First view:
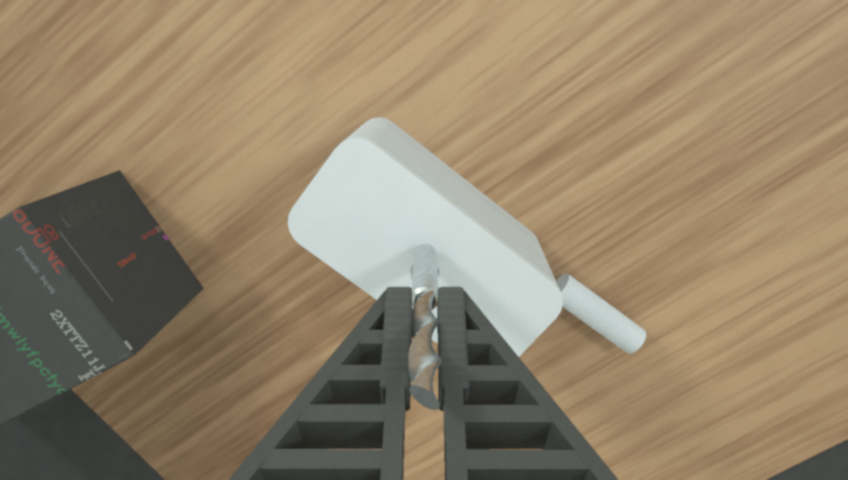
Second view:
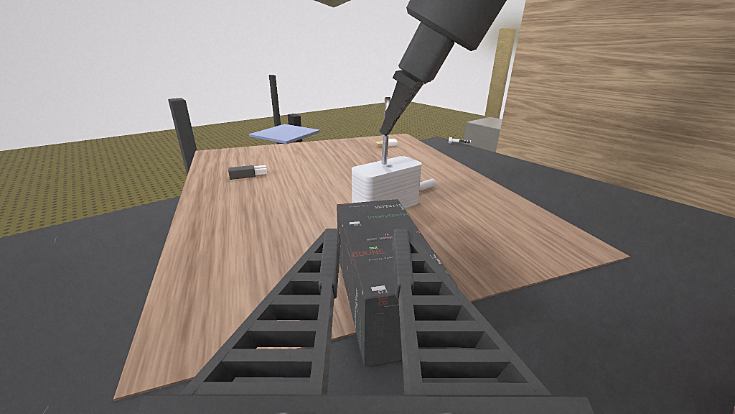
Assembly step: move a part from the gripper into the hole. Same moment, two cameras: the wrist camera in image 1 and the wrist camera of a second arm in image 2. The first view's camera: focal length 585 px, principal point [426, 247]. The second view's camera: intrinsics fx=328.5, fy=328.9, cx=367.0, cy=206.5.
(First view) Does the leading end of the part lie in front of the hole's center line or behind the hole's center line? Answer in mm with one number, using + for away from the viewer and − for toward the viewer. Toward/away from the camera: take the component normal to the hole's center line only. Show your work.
The first view: leading end at [425, 253], hole at [424, 273]
The second view: leading end at [384, 163], hole at [390, 166]
Let g be the gap along the axis, d the offset away from the first view's camera, and s the offset to the right in the first view
s ≈ -0.5 mm
In the first view it looks -4.9 mm out along the axis: 0.37 g + 0.93 d = -4.9
In the second view it looks 2.1 mm out along the axis: 0.94 g - 0.11 d + 0.32 s = 2.1
Solving: g = 1.7 mm, d = -5.9 mm
Answer: -5.9
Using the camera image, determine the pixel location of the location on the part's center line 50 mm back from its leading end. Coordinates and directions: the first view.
[424, 352]
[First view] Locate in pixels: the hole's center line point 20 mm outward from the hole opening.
[420, 306]
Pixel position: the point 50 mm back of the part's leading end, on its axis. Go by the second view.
[386, 112]
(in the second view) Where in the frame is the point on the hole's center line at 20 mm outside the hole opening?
[390, 146]
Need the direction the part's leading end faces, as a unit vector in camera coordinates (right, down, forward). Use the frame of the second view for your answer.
[-0.03, 0.91, 0.41]
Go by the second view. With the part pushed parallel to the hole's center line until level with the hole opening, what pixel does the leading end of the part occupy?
[384, 165]
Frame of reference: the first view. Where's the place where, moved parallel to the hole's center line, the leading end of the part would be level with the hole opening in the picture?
[425, 251]
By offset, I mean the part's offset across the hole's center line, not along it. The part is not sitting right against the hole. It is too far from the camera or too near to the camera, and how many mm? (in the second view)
Too far from the camera, by 1.5 mm.
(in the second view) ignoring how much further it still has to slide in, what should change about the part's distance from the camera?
make it closer
